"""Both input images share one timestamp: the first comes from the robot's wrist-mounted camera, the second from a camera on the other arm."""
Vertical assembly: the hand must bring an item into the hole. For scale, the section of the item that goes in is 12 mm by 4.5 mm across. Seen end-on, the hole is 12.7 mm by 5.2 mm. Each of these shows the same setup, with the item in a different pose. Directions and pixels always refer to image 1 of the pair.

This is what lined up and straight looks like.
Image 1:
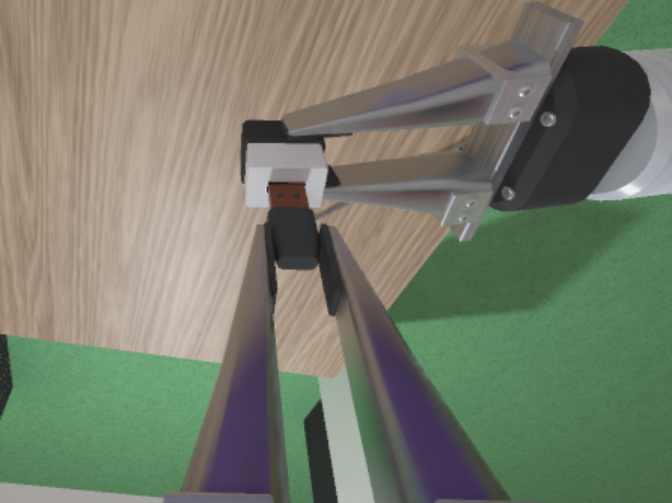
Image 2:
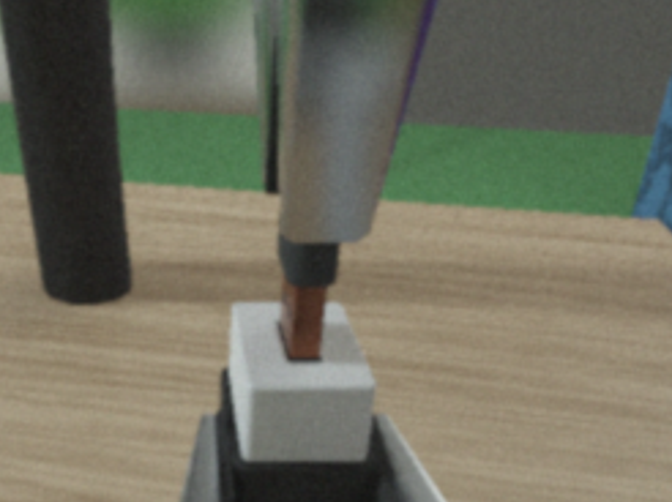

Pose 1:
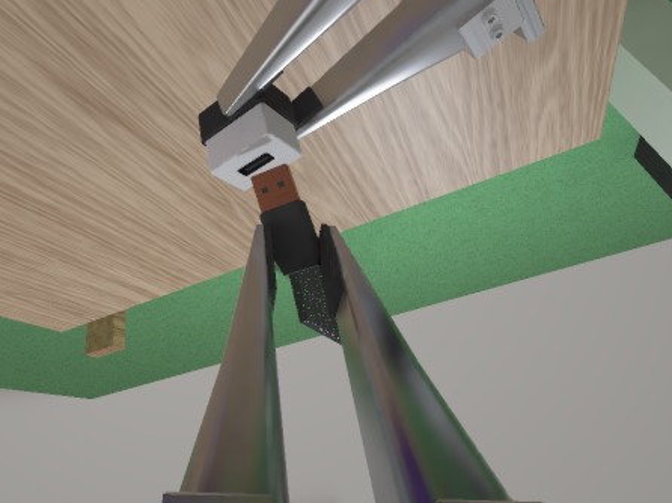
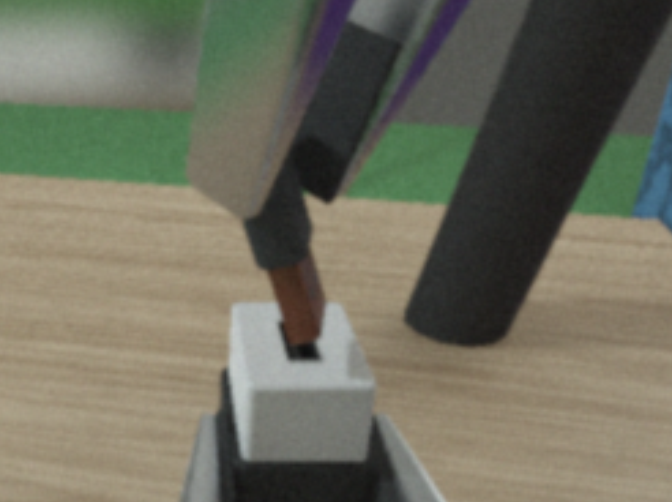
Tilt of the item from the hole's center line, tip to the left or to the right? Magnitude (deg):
5° left
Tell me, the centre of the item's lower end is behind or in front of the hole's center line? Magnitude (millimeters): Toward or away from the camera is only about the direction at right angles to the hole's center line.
2.7 mm in front
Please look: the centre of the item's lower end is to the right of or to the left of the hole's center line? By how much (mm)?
3.7 mm right
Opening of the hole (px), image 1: (256, 164)
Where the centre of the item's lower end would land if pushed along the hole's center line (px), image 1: (266, 157)
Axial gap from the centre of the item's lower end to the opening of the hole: 5.6 mm

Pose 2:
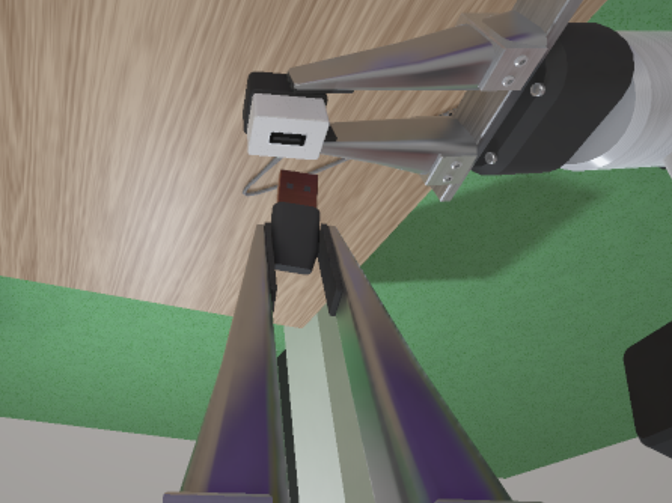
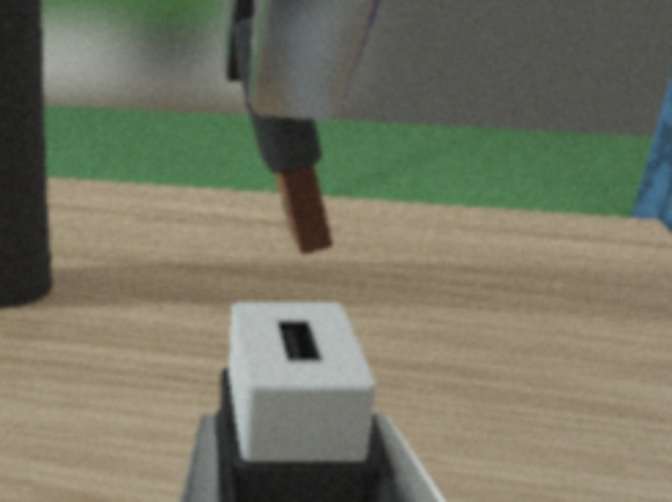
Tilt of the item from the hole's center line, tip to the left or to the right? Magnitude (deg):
11° right
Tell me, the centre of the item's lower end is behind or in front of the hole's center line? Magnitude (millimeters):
0.5 mm behind
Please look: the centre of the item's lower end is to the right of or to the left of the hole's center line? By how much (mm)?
1.7 mm right
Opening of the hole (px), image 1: (287, 138)
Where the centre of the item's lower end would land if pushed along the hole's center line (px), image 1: (292, 139)
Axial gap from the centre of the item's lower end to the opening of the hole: 17.6 mm

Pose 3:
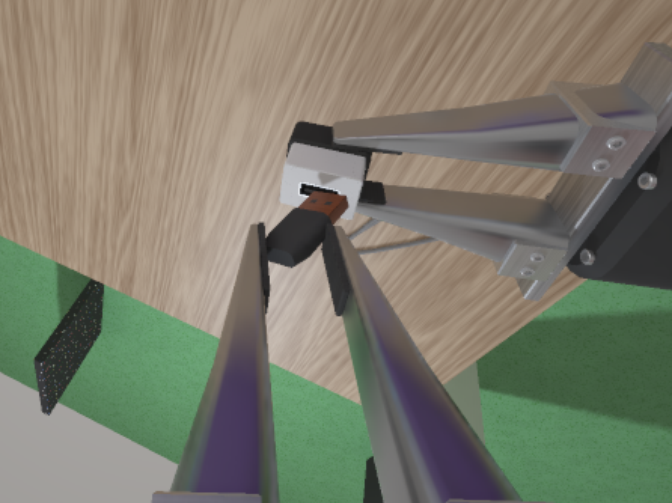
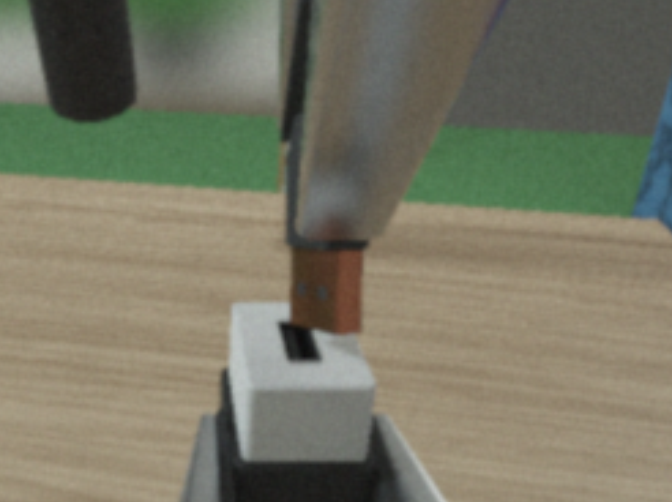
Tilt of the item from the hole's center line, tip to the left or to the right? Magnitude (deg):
20° right
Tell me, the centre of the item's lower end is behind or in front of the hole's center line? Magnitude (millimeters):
2.8 mm in front
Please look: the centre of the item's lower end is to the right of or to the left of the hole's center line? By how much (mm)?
4.4 mm right
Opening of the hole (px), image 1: (318, 192)
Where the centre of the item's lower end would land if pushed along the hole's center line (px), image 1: (333, 189)
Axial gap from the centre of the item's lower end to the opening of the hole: 4.5 mm

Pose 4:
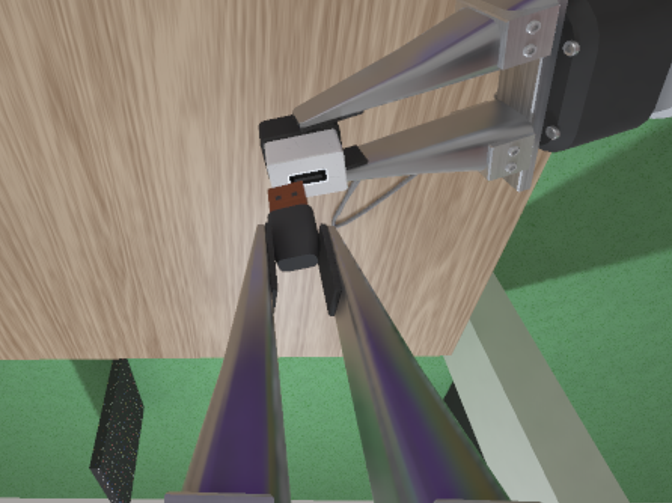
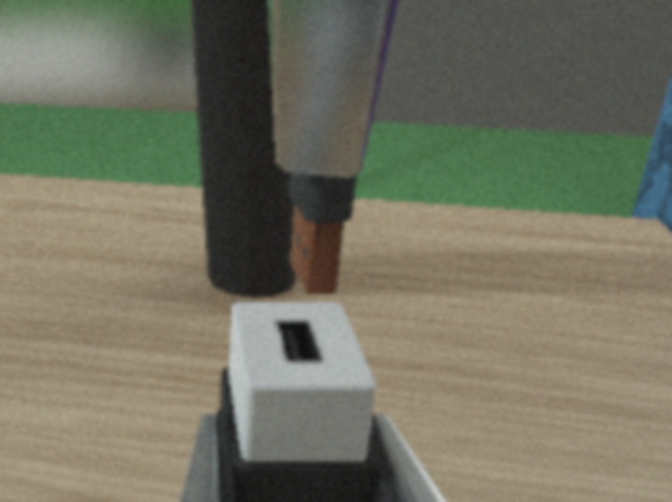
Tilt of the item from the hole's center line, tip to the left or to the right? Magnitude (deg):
0°
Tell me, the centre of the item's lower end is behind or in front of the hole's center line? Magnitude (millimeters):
2.8 mm in front
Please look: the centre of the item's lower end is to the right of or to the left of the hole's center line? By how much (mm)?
7.9 mm left
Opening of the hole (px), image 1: (308, 178)
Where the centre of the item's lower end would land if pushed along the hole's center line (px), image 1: (284, 176)
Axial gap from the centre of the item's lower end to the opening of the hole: 6.8 mm
